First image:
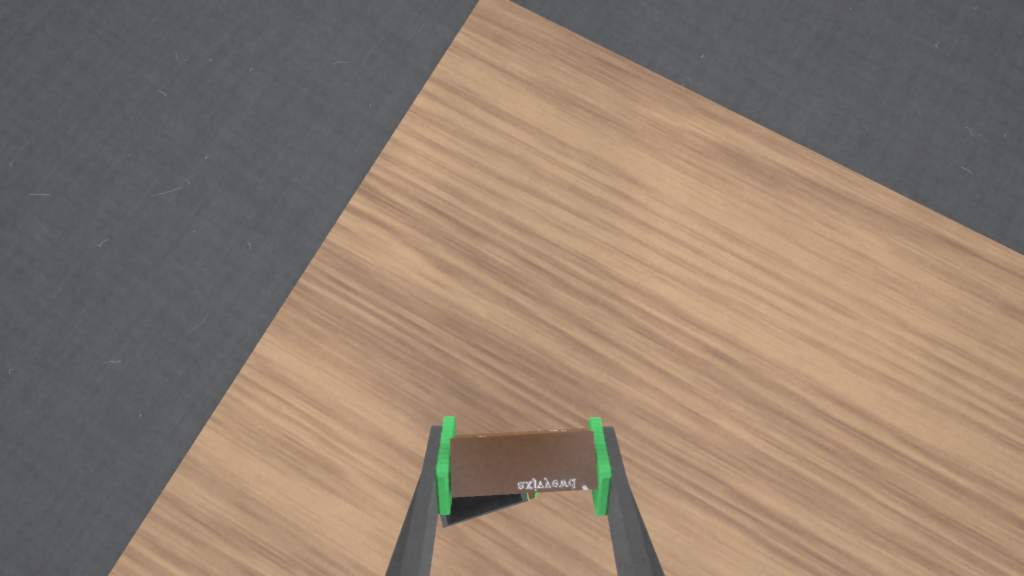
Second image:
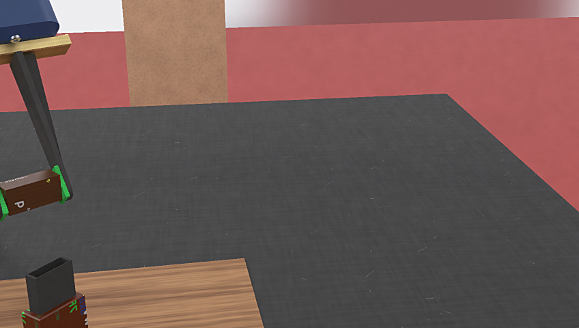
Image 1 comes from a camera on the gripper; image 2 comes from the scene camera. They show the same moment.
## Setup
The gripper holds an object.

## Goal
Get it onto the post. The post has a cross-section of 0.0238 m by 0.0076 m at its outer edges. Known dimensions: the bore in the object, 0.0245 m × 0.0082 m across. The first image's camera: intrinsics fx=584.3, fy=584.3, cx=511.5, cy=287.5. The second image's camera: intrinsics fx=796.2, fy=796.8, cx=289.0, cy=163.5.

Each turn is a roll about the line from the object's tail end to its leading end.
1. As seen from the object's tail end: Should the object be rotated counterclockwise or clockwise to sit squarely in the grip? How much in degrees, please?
Clockwise, 3 deg
